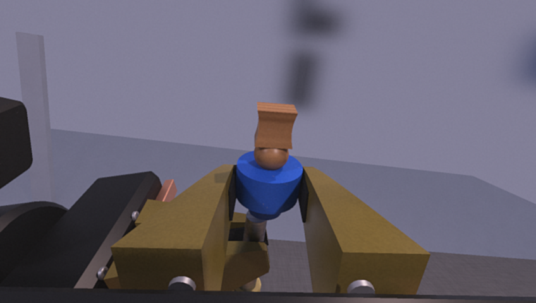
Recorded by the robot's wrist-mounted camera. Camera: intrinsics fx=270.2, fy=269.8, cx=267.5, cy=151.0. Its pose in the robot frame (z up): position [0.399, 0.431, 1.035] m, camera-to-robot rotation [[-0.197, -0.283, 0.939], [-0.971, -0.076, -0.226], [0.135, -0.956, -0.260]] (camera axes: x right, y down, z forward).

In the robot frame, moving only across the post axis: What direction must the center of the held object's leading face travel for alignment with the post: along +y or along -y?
+y
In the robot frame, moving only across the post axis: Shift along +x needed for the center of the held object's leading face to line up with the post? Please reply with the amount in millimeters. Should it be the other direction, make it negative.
+1.8
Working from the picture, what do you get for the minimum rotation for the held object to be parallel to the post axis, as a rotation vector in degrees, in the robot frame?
[2, 0, 0]
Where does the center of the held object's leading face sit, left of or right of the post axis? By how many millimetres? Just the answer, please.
right, 2.9 mm
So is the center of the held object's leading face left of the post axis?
no
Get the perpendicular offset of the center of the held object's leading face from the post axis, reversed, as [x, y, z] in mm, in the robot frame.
[1.8, 2.6, 0.3]
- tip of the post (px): (257, 215)
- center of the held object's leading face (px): (264, 209)
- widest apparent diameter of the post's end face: 22 px
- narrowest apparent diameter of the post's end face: 14 px
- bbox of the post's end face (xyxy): [246, 208, 267, 222]
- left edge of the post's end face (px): (246, 213)
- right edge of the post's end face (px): (267, 217)
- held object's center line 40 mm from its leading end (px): (274, 123)
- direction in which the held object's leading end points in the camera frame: [-0.10, 0.89, 0.45]
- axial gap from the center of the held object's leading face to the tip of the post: 5.0 mm
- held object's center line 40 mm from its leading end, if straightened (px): (279, 123)
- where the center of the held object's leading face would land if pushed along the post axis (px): (263, 218)
